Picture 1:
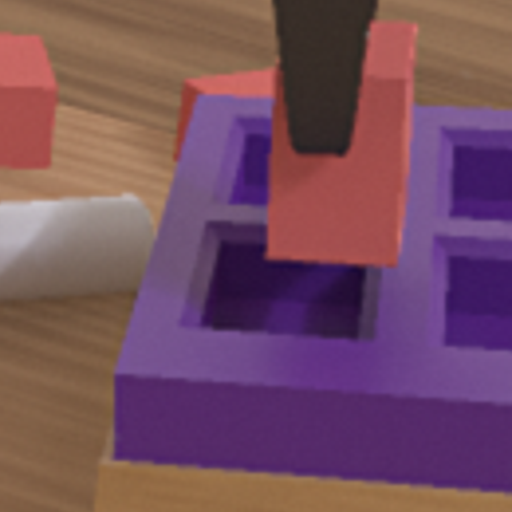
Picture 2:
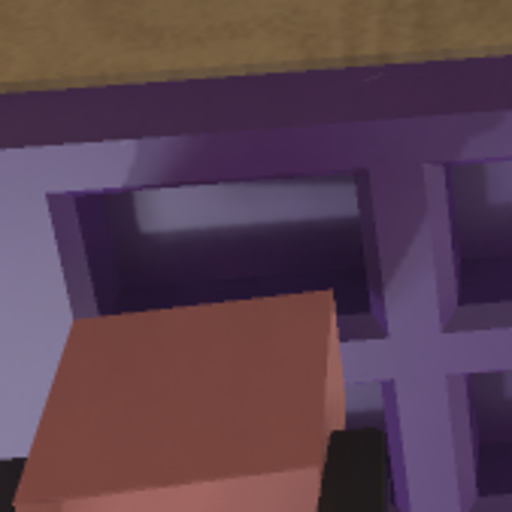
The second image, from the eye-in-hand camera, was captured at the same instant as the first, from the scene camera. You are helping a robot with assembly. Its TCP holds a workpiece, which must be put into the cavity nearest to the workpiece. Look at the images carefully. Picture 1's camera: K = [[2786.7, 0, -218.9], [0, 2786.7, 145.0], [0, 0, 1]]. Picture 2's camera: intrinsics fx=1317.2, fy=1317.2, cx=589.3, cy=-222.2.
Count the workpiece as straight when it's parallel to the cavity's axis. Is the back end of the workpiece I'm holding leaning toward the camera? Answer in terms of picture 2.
Yes.

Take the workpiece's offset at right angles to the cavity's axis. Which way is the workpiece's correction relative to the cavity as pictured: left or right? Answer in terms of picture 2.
Left

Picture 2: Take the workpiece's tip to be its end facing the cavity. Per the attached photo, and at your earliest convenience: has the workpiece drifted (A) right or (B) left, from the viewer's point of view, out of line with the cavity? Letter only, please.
A

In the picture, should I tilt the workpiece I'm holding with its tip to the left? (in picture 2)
No

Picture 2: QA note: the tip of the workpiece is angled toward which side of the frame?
Left

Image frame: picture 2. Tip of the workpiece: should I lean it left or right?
Right.

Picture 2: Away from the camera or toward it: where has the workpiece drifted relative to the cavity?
Away from it

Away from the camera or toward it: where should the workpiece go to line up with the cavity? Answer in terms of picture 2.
Toward it
